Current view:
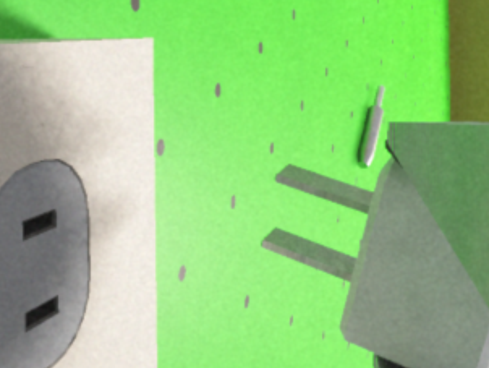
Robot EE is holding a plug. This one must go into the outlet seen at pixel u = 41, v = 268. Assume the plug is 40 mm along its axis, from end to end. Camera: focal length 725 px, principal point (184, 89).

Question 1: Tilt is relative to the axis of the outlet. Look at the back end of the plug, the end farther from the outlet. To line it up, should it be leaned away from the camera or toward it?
Toward it
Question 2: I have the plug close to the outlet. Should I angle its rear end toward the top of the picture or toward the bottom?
Top
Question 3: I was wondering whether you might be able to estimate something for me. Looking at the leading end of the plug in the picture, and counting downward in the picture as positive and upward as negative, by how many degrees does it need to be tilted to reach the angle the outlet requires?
+13°
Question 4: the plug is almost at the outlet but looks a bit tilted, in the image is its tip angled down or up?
its tip is angled up.
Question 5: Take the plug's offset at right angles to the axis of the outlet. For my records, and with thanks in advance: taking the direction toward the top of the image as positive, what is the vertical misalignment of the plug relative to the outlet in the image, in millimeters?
+14.4 mm
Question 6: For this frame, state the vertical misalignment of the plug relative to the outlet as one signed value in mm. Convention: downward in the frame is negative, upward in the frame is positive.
+14.4 mm
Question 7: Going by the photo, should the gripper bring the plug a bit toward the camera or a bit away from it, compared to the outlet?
A bit toward the camera, 37.7 mm.
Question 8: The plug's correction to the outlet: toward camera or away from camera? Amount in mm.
Toward camera, 37.7 mm.
